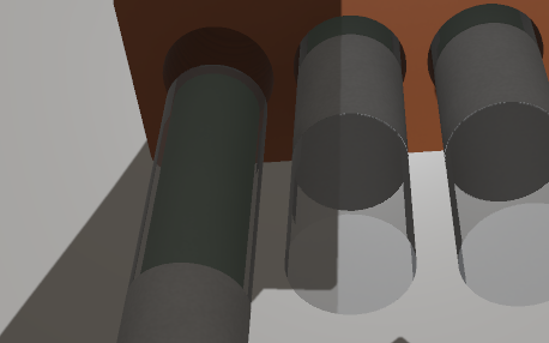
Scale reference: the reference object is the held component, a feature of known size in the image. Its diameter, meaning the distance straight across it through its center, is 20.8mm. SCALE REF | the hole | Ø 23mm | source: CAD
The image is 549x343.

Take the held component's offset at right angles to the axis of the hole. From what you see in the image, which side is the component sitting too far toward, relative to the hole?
The right
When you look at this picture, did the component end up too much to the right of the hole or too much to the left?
right
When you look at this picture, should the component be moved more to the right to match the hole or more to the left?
left
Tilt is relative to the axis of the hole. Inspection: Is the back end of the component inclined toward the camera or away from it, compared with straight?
The back end is inclined 4° away from the camera.
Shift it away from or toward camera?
Toward
